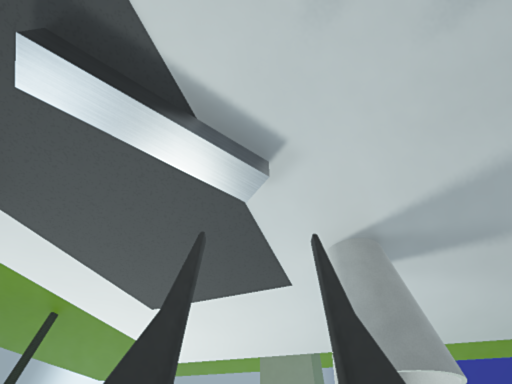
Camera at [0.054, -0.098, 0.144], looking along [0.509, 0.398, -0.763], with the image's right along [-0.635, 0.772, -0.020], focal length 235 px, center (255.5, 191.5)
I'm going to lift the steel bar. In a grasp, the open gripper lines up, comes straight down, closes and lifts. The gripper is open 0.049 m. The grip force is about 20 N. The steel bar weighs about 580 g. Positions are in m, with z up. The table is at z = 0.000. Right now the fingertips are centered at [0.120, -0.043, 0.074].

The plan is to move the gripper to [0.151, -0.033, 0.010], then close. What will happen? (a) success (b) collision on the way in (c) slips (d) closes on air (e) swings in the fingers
c

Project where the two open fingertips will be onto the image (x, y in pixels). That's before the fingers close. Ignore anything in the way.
[211, 194] and [276, 195]

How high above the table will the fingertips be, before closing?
0.010 m

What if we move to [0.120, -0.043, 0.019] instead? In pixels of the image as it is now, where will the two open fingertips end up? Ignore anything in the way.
[221, 167] and [297, 169]

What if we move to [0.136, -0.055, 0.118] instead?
[126, 346] and [272, 350]
